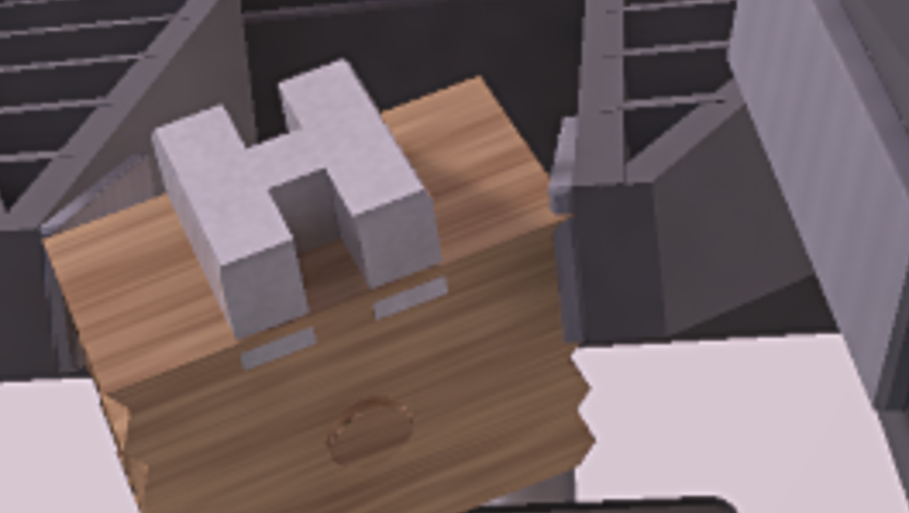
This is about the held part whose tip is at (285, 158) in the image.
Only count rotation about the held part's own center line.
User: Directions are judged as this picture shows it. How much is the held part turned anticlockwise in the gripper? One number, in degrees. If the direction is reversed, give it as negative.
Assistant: 24
